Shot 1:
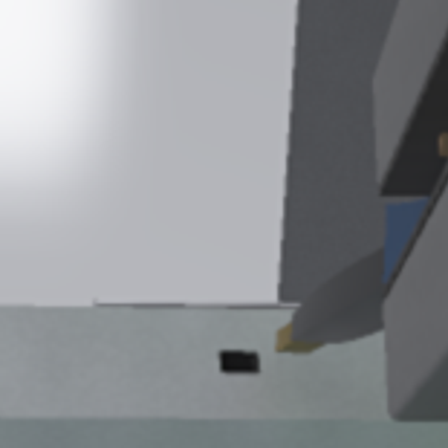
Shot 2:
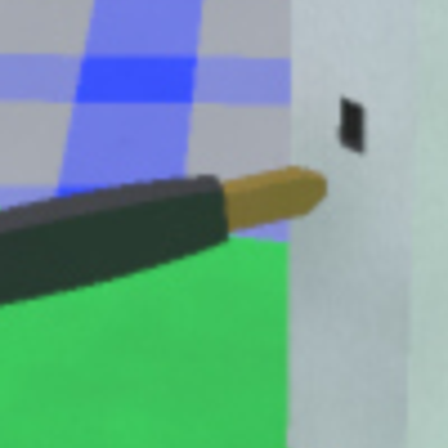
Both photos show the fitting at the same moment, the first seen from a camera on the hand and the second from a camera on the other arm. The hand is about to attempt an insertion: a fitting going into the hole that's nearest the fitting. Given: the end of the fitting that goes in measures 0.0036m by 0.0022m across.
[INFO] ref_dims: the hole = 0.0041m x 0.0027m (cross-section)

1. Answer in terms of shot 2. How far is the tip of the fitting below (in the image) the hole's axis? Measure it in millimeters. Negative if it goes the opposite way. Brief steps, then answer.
Tip at [325, 184], hole at [352, 126]
Gap along the axis ≈ 2.9 mm
Pushed straight in, it lands at [351, 174]
Its miss has a component of 44.3 px toward the bottom of the picture
Scale that way ≈ 12.4 px/mm
Offset = 44.3 / 12.4 = 3.6 mm
Answer: +3.6
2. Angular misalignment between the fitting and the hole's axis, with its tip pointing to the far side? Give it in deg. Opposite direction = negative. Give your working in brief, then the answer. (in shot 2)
If it were straight, the fitting would be seen about 51° from end-on
It's seen about 76° from end-on
Its tail end leans 76 - 51 = 25° to the far side, so its tip points to the near side
Answer: -25
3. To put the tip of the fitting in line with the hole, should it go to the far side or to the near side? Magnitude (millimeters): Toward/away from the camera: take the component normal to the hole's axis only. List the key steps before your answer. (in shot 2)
Shot 2: tip at [325, 184], hole at [352, 126]
Shot 1: tip at [285, 346], hole at [239, 362]
Let g be the gap along the axis, d the offset away from shot 2's camera, and s the offset downward in shot 2
s ≈ 3.6 mm
In shot 2 it looks 3.7 mm out along the axis: 0.77 g + 0.64 d - 0.01 s = 3.7
In shot 1 it looks 2.8 mm out along the axis: 0.61 g - 0.48 d + 0.63 s = 2.8
Solving: g = 2.8 mm, d = 2.5 mm
Answer: 2.5 mm to the near side
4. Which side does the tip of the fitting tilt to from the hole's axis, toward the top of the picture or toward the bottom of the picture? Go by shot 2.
Down
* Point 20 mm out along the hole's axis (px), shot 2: [163, 200]
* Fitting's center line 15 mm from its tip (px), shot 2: [145, 225]
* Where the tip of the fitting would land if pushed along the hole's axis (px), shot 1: [279, 362]
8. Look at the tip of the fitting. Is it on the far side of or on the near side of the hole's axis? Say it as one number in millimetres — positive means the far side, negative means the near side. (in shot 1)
+1.4
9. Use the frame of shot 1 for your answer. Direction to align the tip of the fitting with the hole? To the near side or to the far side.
Near side
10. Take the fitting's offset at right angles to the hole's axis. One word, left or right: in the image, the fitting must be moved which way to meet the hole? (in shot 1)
left
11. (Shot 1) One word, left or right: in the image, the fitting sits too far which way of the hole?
right
